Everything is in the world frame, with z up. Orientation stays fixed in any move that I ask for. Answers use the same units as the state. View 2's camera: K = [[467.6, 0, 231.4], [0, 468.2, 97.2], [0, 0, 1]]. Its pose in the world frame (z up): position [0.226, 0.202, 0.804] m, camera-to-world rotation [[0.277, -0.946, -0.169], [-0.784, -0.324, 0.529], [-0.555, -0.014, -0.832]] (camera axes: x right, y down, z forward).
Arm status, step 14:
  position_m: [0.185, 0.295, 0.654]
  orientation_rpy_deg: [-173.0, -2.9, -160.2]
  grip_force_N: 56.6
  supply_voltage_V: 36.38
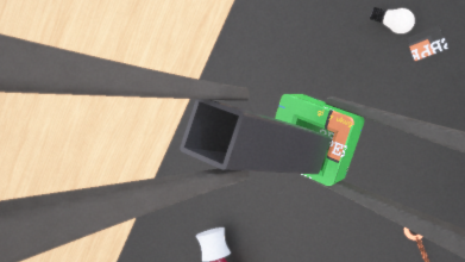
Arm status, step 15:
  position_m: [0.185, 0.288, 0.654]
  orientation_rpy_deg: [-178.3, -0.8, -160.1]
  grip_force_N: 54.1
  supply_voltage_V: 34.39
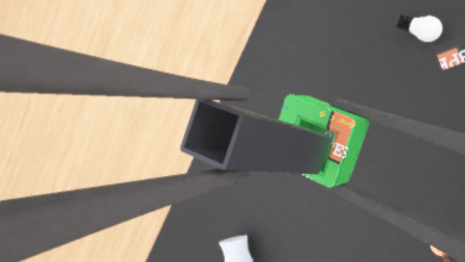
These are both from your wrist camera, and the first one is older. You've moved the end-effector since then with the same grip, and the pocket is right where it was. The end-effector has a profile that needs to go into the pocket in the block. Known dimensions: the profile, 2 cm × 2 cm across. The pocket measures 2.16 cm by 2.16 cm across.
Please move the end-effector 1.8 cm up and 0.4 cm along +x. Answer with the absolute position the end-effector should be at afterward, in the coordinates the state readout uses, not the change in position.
[0.189, 0.288, 0.672]
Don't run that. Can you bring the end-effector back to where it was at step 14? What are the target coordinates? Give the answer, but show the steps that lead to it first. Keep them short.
Now at [0.185, 0.288, 0.654]
Move by [0.000, 0.007, 0.000]
x: 0.185 + 0.000 = 0.185
y: 0.288 + 0.007 = 0.295
z: 0.654 + 0.000 = 0.654
Final answer: [0.185, 0.295, 0.654]
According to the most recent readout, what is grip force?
54.1 N
